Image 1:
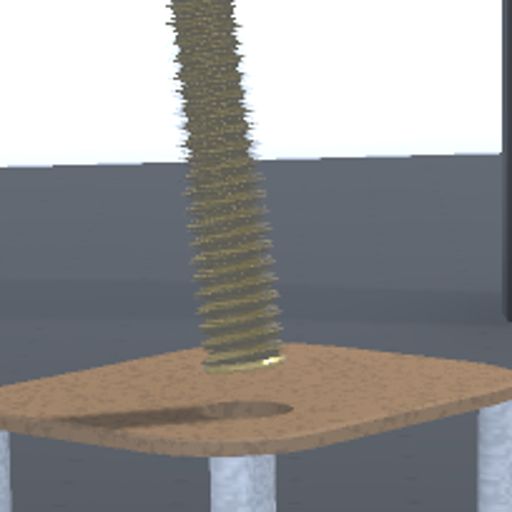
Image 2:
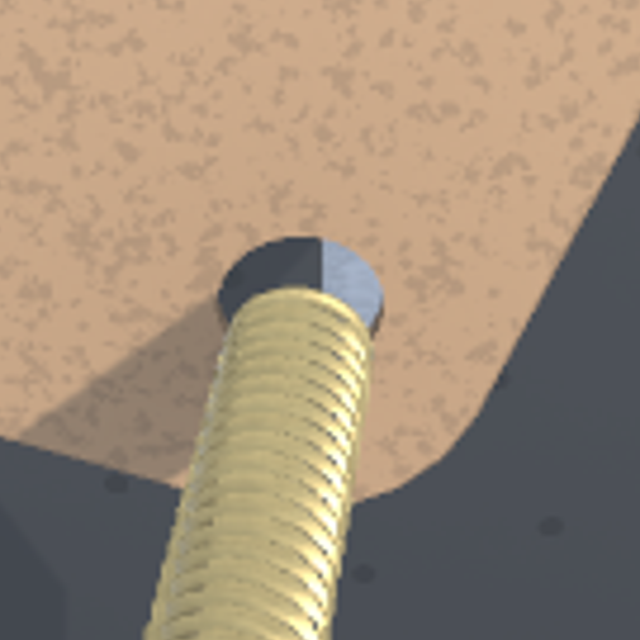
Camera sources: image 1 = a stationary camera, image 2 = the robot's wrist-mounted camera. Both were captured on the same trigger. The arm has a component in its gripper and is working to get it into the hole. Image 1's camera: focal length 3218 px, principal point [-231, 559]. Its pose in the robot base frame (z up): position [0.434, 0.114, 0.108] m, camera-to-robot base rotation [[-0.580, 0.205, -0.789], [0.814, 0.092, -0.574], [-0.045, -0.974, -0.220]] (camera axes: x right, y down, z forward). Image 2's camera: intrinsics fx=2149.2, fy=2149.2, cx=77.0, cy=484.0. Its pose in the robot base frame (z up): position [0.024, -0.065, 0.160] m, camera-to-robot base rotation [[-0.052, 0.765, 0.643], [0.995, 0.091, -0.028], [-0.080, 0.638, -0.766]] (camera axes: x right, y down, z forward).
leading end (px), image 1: [244, 367]
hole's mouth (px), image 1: [244, 409]
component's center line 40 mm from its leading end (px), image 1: [203, 19]
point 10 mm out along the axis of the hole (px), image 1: [243, 323]
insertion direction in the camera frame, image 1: [0.05, 0.97, 0.22]
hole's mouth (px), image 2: [300, 306]
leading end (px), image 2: [300, 346]
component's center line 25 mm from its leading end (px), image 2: [246, 596]
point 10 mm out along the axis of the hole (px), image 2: [300, 397]
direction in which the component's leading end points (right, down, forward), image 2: [0.20, -0.61, 0.77]
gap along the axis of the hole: 4.9 mm
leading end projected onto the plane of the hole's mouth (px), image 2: [300, 303]
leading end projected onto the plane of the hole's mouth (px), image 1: [245, 409]
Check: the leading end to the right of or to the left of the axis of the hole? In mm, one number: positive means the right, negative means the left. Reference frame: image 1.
0.1
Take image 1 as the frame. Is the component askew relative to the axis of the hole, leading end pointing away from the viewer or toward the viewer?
toward
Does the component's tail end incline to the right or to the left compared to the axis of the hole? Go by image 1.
left
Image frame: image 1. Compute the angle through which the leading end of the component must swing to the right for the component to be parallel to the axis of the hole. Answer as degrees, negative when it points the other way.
-6
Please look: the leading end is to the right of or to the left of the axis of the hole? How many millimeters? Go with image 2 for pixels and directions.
0.0 mm
